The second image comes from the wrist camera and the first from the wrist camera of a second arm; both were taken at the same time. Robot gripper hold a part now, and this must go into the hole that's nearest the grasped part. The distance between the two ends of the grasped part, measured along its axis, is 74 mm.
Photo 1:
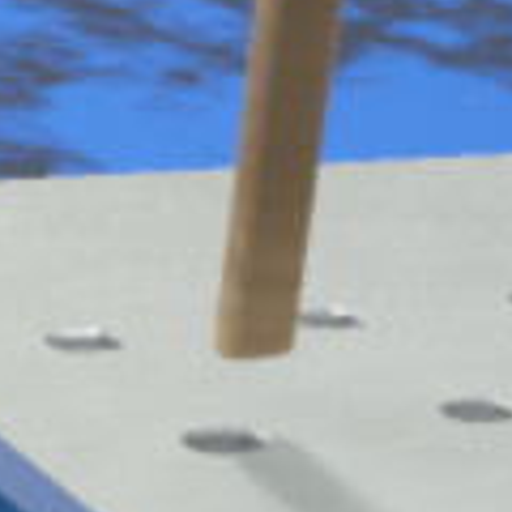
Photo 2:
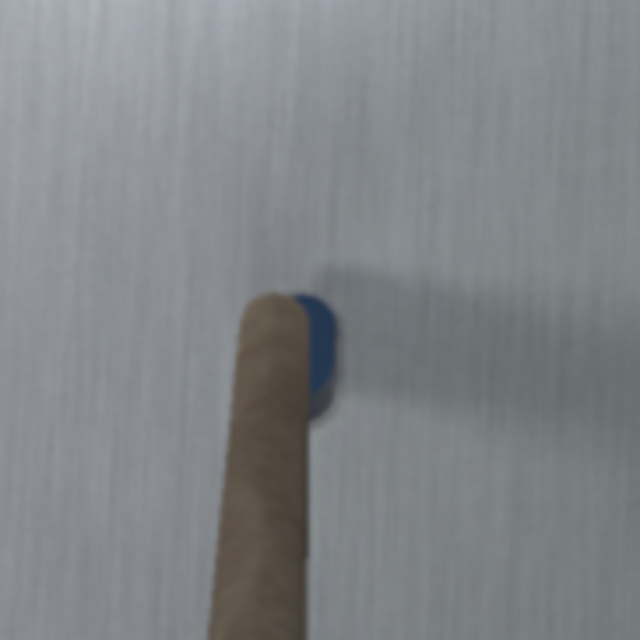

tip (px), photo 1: (252, 352)
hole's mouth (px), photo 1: (226, 440)
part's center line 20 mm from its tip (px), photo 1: (274, 185)
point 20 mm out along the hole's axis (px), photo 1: (250, 278)
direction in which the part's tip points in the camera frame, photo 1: [-0.09, 0.88, 0.46]
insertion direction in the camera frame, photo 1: [-0.11, 0.87, 0.48]
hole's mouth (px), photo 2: (302, 360)
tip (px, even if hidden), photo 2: (274, 354)
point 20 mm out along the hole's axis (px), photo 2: (308, 457)
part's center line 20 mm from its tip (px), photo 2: (269, 456)
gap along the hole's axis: 9.6 mm
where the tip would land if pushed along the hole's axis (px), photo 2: (273, 313)
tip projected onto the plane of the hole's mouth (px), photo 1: (241, 428)

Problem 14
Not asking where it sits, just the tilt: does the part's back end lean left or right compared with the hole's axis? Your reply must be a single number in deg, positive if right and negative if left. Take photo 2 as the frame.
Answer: -2

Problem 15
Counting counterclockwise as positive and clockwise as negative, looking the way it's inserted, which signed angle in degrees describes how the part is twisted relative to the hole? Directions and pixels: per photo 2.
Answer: 3°

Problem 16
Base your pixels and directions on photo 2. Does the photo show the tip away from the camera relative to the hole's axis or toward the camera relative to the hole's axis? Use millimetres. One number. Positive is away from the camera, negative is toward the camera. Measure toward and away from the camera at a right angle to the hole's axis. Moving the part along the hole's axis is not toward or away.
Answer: -4.0

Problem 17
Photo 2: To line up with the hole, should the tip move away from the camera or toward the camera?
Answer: away

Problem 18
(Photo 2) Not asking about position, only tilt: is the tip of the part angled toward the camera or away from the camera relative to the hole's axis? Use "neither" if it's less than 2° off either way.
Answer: neither
